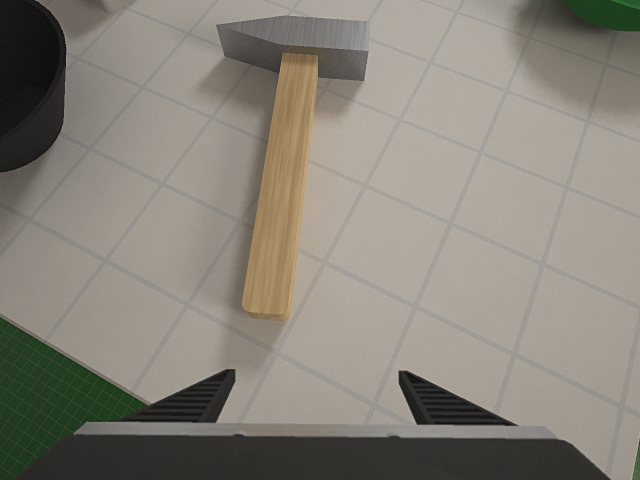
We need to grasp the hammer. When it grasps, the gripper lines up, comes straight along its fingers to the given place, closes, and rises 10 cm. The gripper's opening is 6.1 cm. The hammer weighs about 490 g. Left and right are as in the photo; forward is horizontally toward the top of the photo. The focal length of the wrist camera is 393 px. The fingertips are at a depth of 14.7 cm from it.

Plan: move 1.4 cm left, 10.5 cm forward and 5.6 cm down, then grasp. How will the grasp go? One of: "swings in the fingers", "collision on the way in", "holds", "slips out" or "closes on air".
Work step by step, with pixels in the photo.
Open fingertips: (243, 195) and (344, 196)
Their height above the table: 0.9 cm
Way in: clear.
The fingers overlap it by 1.3 cm from their tips.
Width at the pads: 2.3 cm
Once gripped, the pads press on it head-on.
Weight: about 490 g
Center of mass: (305, 59)
That's more twist than the pads can resist.
Answer: swings in the fingers

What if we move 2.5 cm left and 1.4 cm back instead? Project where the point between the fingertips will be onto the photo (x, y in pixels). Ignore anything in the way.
(248, 416)

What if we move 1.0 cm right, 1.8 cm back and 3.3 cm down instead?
(339, 421)
